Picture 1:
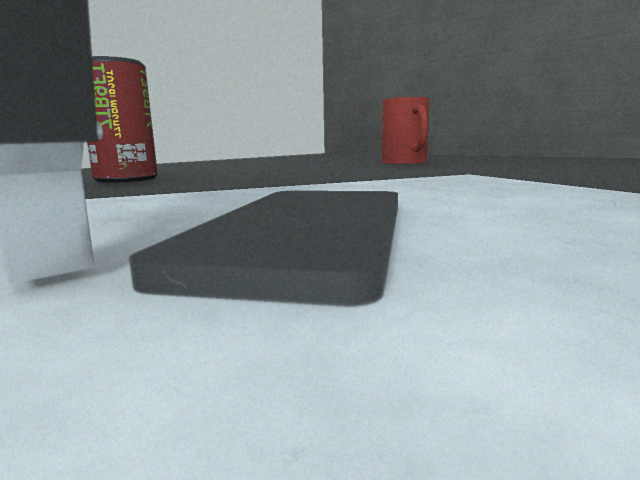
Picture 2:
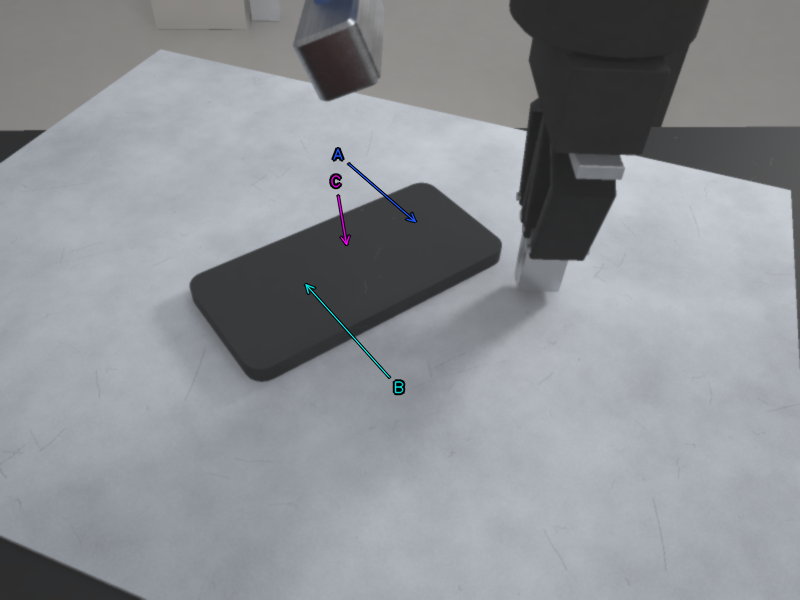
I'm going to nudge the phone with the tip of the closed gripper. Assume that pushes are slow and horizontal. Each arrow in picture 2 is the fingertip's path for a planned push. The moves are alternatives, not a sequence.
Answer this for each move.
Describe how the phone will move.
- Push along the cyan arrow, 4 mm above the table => It slides, and turns clockwise by about 30° (seen from above).
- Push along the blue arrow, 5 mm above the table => It slides, and turns clockwise by about 20° (seen from above).
